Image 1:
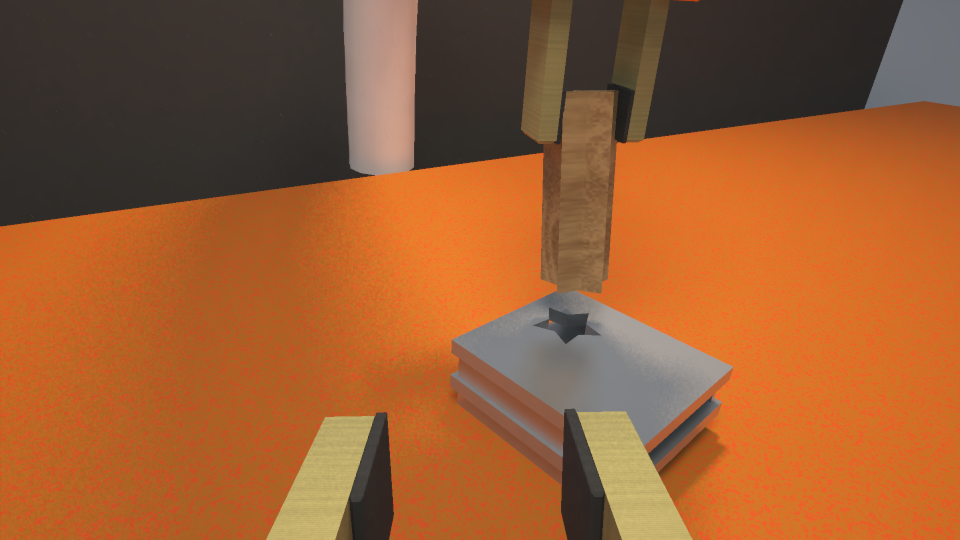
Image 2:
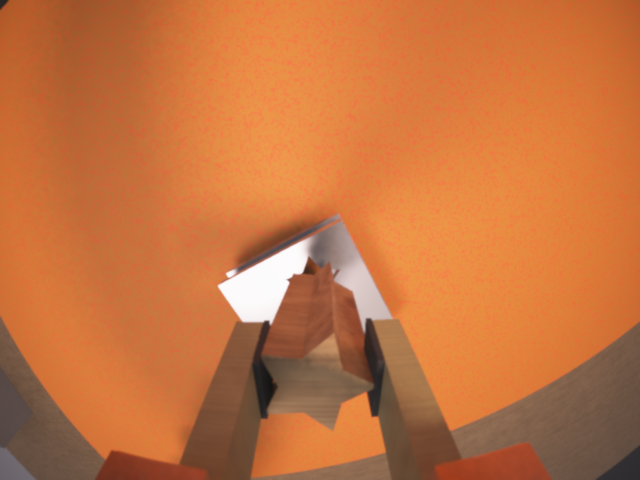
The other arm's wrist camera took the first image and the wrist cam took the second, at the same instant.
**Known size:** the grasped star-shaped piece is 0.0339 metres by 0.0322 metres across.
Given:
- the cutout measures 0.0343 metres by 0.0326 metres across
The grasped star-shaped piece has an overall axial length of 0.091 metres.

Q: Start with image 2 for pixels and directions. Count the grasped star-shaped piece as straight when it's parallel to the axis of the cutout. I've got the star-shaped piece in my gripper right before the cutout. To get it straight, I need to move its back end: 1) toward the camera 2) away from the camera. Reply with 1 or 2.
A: 2
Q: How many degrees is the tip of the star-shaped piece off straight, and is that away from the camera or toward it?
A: 8°, away from the camera
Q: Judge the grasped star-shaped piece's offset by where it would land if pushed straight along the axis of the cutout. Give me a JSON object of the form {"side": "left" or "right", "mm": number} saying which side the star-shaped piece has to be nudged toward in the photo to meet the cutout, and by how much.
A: {"side": "left", "mm": 3.3}
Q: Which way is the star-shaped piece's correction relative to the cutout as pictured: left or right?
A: Left
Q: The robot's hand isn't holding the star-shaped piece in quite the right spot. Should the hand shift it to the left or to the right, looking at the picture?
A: It should shift it to the left.
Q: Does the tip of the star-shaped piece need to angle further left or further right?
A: Further left
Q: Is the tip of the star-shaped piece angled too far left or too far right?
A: Too far right
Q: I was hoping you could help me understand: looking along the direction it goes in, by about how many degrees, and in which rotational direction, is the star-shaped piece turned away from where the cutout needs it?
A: 28° clockwise
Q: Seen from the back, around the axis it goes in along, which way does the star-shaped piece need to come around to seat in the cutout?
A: Counterclockwise
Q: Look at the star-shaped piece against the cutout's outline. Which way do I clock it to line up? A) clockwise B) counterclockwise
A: B
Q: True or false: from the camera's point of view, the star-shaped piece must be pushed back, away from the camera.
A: True
